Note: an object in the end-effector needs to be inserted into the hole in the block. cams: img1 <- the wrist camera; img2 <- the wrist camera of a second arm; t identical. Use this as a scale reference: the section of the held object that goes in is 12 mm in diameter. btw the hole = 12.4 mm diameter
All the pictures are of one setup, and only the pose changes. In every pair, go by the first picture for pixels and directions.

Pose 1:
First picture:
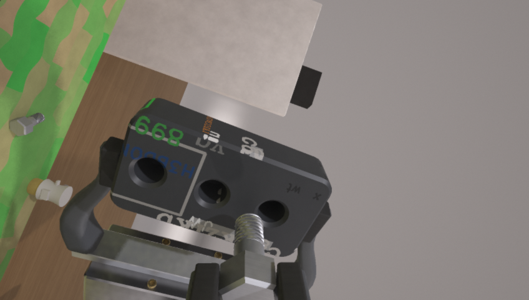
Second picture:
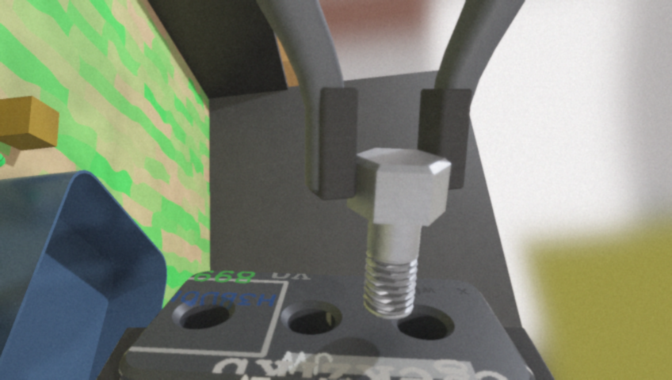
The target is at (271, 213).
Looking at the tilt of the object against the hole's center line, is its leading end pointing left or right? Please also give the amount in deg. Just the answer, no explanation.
0 degrees

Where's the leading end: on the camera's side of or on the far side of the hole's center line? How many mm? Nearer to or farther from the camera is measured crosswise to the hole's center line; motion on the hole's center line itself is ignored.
camera's side, 0.7 mm
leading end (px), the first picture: (248, 223)
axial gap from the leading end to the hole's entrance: 6.1 mm

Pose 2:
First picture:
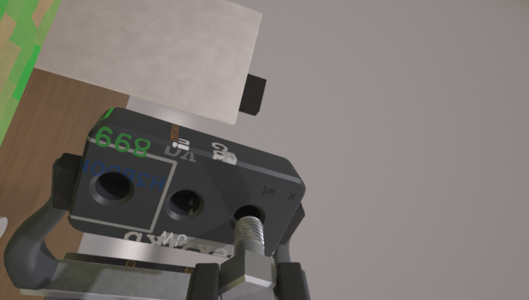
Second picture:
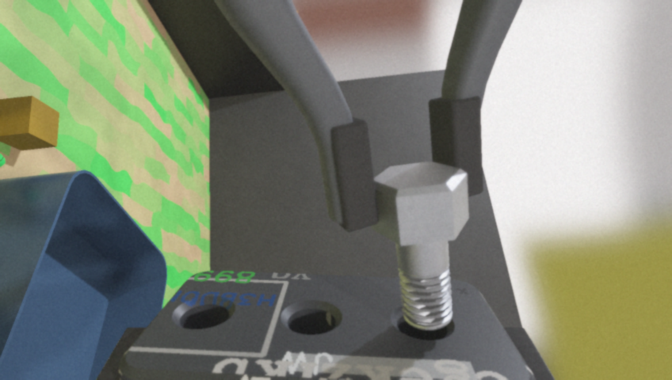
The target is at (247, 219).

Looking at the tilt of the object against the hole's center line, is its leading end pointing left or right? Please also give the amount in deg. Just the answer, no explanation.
right, 10 degrees

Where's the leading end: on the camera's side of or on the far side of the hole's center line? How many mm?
far side, 1.7 mm
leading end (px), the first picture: (249, 226)
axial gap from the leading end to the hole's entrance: 2.7 mm

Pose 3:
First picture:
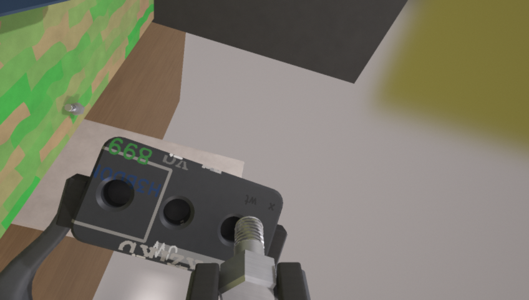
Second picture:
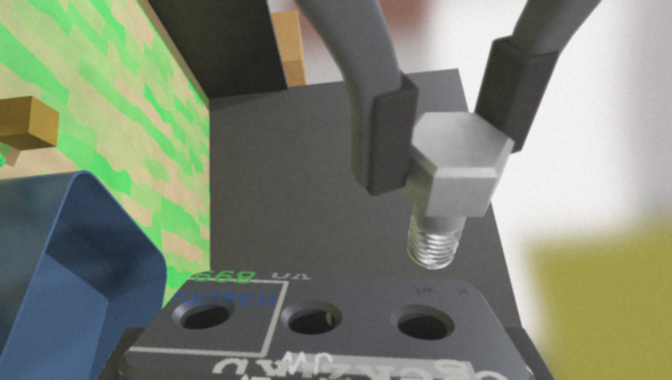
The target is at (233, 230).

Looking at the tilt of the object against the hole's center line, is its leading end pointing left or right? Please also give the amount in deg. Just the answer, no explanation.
right, 11 degrees

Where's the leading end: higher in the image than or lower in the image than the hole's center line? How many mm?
higher, 4.5 mm
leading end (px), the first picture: (249, 226)
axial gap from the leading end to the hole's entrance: 16.7 mm

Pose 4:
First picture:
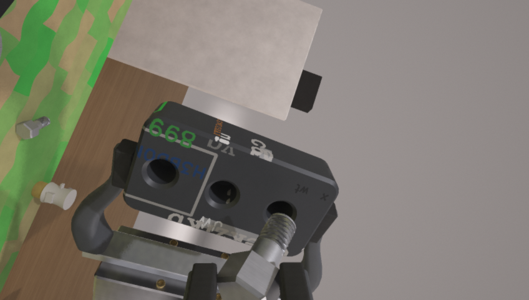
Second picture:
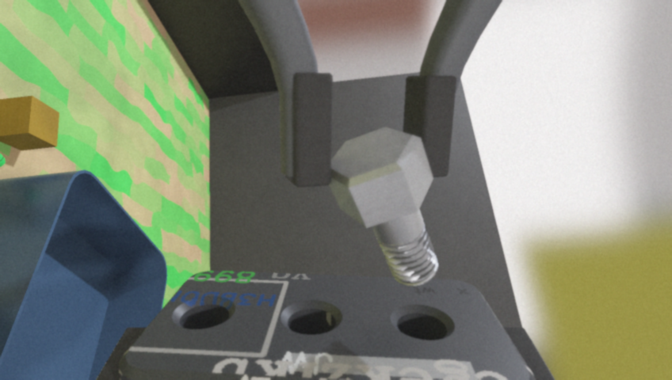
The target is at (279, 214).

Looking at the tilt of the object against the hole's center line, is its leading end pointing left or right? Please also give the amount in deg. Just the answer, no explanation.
right, 29 degrees

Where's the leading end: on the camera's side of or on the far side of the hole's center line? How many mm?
camera's side, 4.6 mm
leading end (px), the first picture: (283, 223)
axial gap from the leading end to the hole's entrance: 11.9 mm

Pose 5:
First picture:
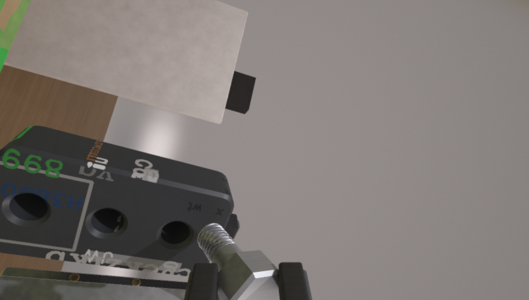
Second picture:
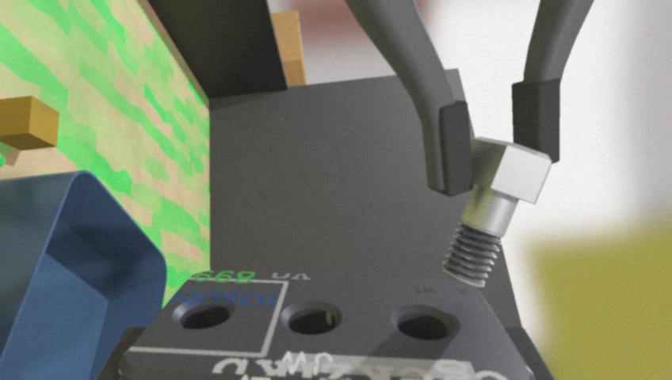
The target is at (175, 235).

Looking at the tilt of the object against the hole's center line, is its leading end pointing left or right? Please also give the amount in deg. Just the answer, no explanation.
left, 20 degrees

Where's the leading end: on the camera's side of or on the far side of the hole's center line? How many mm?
camera's side, 4.4 mm
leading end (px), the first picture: (209, 234)
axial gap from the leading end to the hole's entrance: 7.7 mm
